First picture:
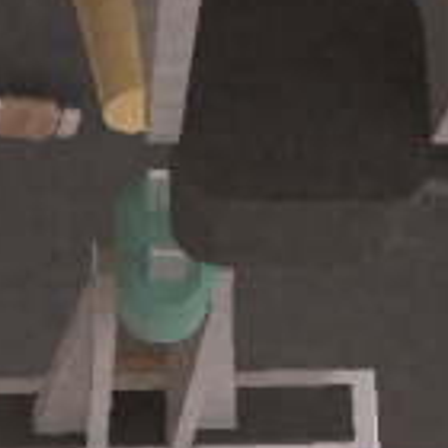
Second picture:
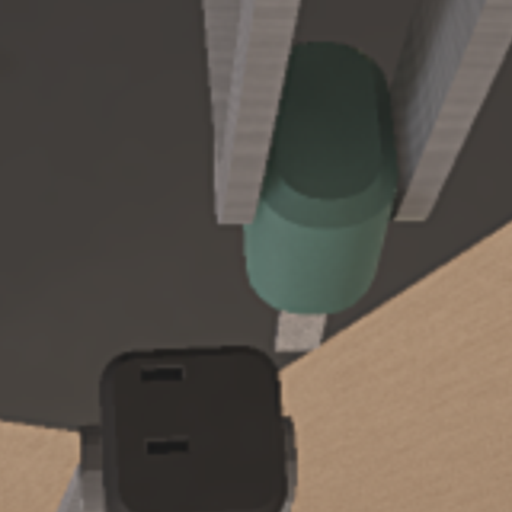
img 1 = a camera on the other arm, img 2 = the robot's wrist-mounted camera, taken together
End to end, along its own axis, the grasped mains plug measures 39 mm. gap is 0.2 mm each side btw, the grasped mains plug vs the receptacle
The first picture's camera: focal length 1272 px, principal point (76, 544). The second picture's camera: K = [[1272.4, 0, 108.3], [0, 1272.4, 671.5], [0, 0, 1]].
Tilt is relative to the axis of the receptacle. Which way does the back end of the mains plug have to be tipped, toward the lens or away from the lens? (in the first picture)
Toward the lens
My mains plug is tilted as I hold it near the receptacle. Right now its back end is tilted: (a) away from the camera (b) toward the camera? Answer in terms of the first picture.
a
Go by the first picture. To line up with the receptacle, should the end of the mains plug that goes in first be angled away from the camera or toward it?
away
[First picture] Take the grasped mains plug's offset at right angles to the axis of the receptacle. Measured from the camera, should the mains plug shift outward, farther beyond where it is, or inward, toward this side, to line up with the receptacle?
Inward
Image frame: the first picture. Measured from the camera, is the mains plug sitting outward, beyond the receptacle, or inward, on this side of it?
Outward
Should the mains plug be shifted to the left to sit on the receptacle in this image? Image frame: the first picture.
No
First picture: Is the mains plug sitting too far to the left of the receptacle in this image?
Yes
